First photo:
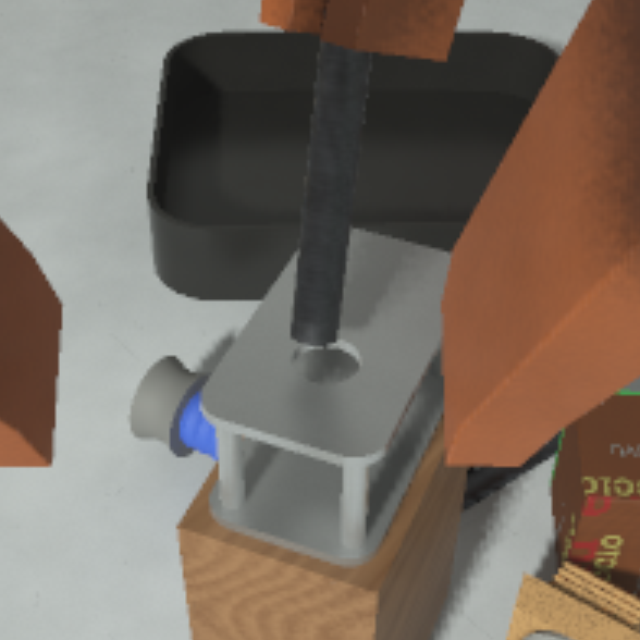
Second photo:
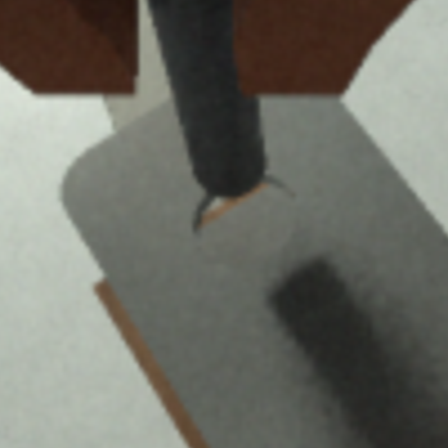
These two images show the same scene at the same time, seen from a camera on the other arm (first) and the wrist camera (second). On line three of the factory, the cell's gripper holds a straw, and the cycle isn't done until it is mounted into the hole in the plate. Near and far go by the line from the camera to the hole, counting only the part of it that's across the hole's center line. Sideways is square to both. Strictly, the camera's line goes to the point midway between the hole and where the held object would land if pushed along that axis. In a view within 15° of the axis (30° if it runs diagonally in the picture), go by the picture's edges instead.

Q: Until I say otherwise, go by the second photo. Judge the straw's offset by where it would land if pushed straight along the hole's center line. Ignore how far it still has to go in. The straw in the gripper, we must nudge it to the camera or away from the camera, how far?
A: To the camera, 3 mm.

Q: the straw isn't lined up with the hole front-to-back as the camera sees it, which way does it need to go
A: forward, toward the camera
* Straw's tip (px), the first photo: (313, 336)
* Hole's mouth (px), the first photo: (326, 360)

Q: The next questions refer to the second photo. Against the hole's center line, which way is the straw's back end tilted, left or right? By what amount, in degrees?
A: Right, 4°
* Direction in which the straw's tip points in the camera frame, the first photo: [-0.11, 0.84, 0.53]
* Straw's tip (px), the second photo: (229, 163)
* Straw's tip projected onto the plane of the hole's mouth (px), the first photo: (313, 366)

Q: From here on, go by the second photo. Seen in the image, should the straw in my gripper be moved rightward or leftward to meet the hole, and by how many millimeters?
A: Leftward, 1 mm
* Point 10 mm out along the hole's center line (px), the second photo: (224, 177)
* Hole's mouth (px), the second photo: (245, 218)
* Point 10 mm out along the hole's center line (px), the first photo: (327, 321)
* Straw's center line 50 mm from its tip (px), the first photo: (342, 78)

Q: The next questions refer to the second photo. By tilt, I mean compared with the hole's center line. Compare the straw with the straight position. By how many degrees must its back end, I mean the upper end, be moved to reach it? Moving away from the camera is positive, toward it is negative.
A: +19°

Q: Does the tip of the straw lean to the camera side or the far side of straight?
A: It leans to the far side, by 19°.
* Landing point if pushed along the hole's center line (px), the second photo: (245, 196)
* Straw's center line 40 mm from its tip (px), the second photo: (205, 43)

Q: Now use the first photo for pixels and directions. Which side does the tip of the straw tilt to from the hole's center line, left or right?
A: Left

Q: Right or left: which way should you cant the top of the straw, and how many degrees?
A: Left, 5 degrees
